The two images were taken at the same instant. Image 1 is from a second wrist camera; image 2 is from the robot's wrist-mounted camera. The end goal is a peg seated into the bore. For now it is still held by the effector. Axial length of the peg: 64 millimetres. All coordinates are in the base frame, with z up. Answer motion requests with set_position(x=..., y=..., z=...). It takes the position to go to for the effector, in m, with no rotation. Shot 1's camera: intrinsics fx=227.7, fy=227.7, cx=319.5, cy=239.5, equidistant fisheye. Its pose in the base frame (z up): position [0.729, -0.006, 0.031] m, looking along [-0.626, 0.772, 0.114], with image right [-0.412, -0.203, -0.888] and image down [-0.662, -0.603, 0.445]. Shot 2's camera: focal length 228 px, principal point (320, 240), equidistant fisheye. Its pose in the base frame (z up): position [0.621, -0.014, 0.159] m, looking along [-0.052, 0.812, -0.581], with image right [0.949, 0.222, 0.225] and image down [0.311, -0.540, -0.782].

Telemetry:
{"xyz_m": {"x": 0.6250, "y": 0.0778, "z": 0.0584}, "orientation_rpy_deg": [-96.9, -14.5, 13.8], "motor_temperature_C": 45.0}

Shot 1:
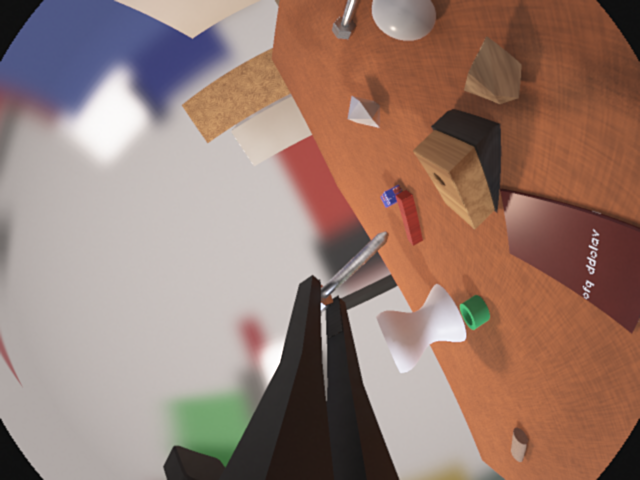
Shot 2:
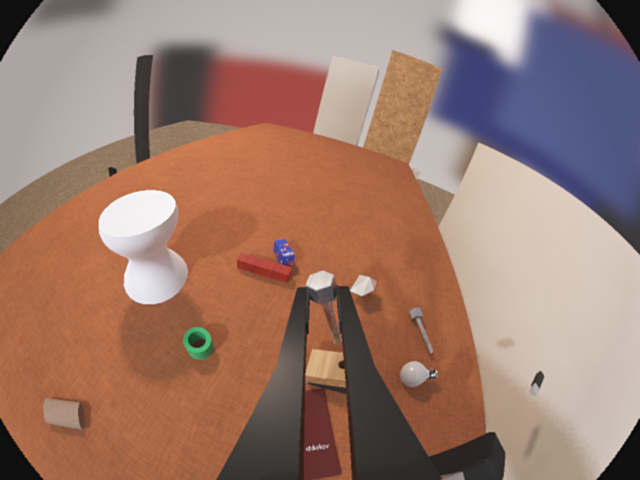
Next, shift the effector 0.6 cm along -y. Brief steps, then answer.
Now at {"x": 0.6250, "y": 0.0778, "z": 0.0584}
Move by {"x": 0.0000, "y": -0.0060, "z": 0.0000}
x: 0.6250 + 0.0000 = 0.6250
y: 0.0778 - 0.0060 = 0.0718
z: 0.0584 + 0.0000 = 0.0584
Answer: set_position(x=0.6250, y=0.0718, z=0.0584)
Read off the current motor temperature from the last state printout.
45.0 C
